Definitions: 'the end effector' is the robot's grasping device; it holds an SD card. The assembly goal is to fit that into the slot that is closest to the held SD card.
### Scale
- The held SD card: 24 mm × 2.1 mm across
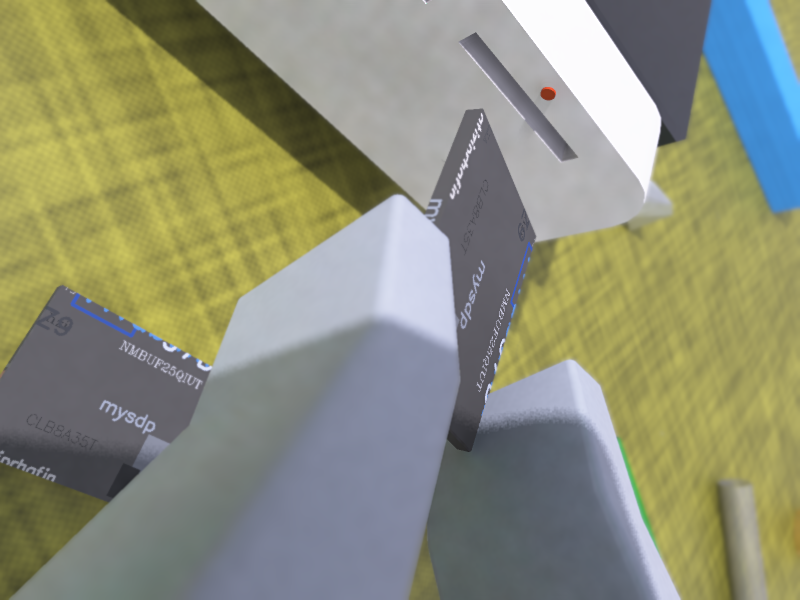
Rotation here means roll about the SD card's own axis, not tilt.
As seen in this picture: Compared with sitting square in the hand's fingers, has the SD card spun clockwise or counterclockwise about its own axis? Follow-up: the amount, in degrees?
Clockwise, 17°
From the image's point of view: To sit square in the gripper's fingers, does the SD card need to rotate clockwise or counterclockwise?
Counterclockwise
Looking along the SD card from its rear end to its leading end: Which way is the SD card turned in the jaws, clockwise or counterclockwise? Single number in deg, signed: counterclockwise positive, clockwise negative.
-17
